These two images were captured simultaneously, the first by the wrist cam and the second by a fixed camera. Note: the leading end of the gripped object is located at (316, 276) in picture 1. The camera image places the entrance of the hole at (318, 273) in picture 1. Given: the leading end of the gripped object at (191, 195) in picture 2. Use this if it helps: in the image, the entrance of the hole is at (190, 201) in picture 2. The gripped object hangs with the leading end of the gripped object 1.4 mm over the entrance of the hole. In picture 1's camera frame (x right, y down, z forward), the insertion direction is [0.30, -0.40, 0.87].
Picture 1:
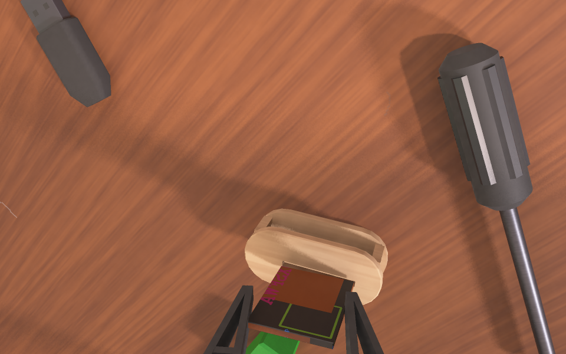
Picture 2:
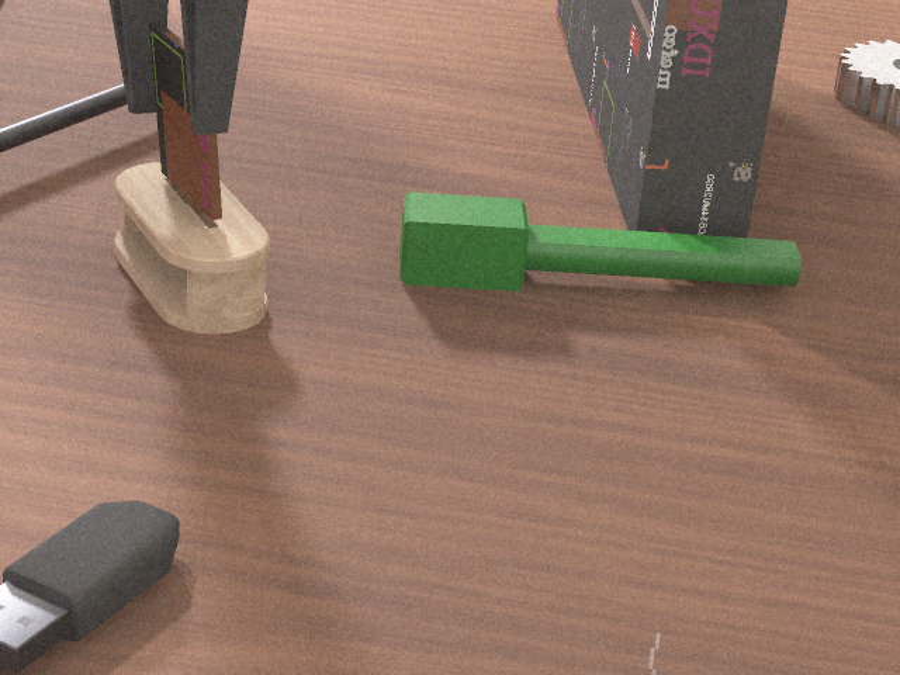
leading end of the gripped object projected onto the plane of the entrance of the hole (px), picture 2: (191, 201)
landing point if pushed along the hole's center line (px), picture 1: (317, 273)

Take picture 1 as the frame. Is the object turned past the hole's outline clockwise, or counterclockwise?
counterclockwise

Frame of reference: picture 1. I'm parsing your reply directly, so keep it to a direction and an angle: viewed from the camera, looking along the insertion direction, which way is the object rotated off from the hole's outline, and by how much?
counterclockwise 4°
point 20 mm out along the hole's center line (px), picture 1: (301, 312)

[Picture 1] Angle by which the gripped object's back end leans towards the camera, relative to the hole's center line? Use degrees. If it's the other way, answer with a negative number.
5

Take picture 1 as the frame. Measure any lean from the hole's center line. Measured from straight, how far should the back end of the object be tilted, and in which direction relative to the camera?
5°, away from the camera
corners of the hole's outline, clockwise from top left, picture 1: (282, 260), (355, 280), (354, 286), (281, 266)
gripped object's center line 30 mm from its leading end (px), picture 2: (180, 52)
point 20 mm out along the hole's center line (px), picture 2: (193, 106)
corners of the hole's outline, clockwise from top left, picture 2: (163, 178), (175, 176), (219, 227), (207, 228)
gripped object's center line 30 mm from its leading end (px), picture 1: (290, 330)
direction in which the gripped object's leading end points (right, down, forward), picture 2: [0.00, 0.86, 0.52]

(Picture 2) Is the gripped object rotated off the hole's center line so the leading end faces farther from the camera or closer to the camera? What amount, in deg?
farther, 2°

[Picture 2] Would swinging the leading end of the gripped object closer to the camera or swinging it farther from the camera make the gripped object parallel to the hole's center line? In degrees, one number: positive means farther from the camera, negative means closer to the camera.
-2
